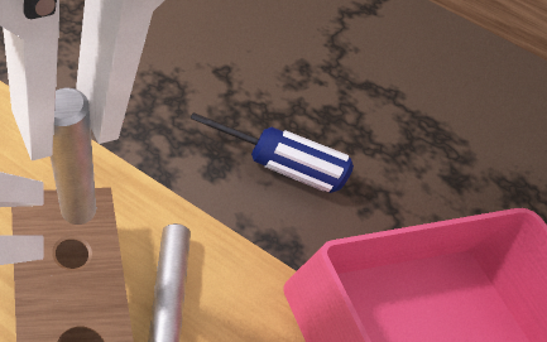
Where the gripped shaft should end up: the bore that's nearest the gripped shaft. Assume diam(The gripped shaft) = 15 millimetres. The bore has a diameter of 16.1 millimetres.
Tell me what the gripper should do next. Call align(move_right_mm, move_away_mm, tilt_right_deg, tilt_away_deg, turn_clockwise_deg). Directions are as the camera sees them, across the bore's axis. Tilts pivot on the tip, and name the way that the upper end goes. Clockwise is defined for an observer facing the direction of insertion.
align(-0.2, -1.3, 8, 4, 0)
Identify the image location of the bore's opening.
(72, 252)
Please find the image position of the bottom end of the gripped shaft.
(78, 210)
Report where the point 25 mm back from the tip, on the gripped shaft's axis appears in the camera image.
(74, 179)
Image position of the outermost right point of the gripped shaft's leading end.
(92, 211)
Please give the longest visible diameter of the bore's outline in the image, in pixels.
33
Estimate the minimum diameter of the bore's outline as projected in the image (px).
29
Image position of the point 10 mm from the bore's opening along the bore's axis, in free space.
(73, 243)
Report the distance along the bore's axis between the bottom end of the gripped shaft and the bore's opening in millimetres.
37 mm
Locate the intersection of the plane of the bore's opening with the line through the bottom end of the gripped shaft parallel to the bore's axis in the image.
(72, 250)
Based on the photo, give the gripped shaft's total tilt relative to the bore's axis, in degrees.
9
